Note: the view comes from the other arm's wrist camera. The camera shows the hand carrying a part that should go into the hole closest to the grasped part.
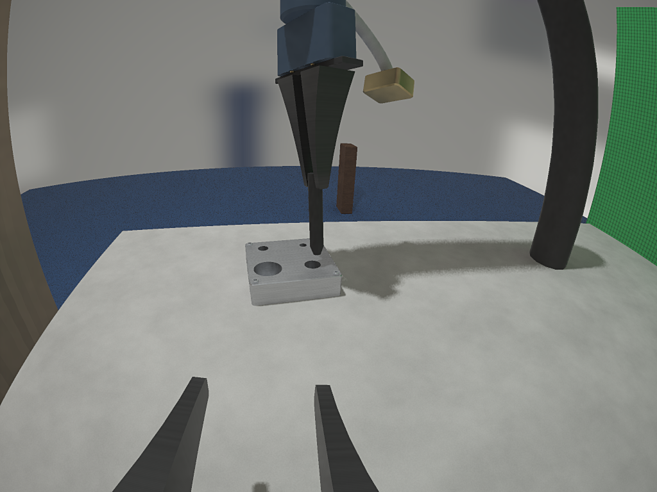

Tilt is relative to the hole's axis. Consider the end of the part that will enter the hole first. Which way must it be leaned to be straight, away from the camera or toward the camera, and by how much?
Away from the camera, 7°
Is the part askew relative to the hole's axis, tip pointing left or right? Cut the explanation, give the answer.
right
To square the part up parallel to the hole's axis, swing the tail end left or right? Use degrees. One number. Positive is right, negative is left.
4
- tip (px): [317, 253]
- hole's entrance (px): [312, 264]
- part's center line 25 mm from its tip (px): [316, 230]
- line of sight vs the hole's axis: 60 degrees
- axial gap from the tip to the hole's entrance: 12 mm
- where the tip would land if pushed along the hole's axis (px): [316, 264]
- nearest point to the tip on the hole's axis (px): [312, 254]
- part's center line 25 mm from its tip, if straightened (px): [318, 231]
